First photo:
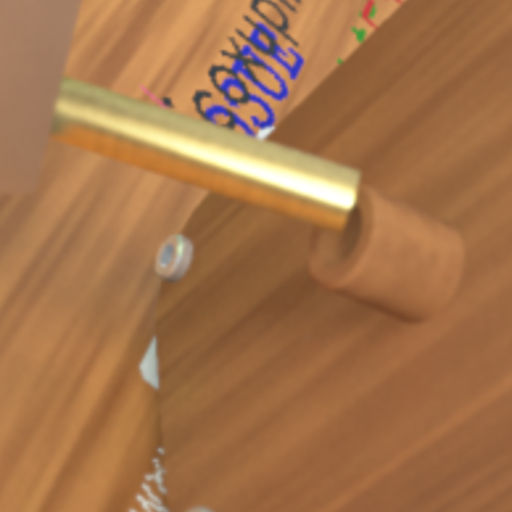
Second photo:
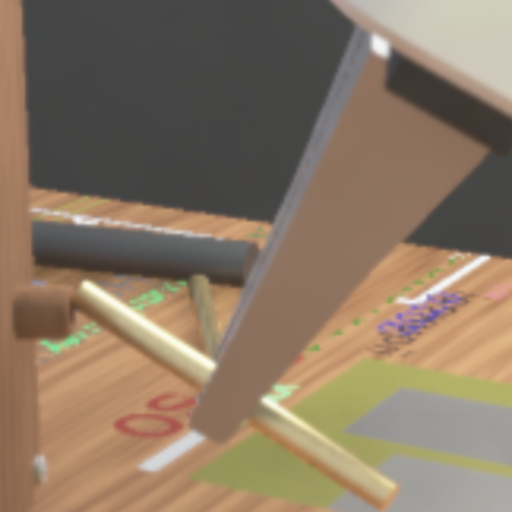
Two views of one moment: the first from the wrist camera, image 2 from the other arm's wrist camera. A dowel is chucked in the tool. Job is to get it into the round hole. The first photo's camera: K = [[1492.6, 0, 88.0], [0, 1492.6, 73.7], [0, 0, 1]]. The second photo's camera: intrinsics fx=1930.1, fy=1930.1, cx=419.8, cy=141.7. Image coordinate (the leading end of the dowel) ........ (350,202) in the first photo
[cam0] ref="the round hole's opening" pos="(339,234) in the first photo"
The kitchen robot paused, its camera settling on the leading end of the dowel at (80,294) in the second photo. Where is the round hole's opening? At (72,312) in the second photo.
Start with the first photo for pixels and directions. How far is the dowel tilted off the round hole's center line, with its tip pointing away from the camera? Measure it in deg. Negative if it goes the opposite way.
-33.0

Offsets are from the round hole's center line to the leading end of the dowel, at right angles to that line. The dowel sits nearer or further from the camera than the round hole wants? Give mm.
Nearer, 2 mm.

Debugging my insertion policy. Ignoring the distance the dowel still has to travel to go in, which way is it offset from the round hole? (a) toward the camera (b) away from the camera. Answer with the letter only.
a

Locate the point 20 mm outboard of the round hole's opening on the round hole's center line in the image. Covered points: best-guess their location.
(127,141)

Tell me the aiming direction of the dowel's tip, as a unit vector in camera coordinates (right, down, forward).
[0.94, 0.30, -0.17]

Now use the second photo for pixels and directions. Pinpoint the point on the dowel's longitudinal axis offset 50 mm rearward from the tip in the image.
(332,460)

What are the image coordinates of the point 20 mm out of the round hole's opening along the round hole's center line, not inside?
(194,313)

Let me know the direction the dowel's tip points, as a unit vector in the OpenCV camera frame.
[-0.83, -0.50, 0.24]

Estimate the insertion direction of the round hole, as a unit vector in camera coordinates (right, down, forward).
[-1.00, -0.01, 0.00]

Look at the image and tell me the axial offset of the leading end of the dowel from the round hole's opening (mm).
2 mm

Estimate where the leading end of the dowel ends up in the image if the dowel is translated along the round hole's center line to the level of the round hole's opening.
(71,294)

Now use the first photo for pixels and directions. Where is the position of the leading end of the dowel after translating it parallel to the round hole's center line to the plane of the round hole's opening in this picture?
(366,209)
